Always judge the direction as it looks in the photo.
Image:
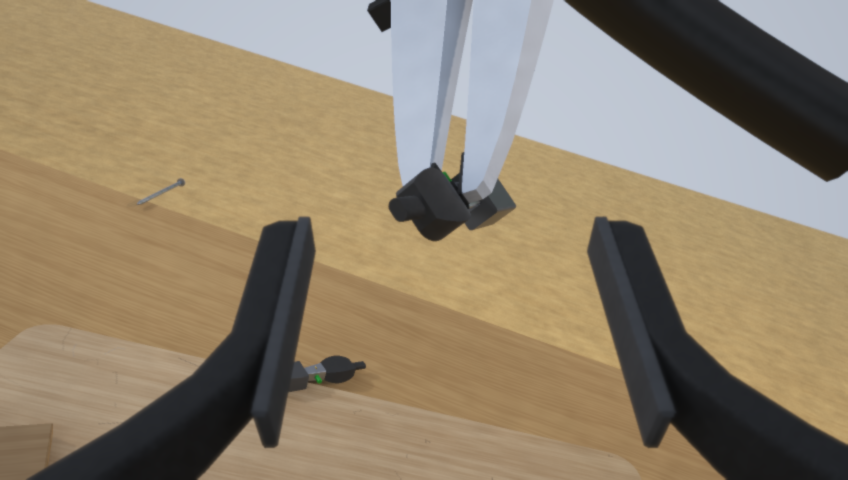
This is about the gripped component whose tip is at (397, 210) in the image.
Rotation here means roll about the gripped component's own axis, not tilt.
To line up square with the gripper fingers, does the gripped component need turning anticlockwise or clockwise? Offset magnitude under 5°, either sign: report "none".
Clockwise
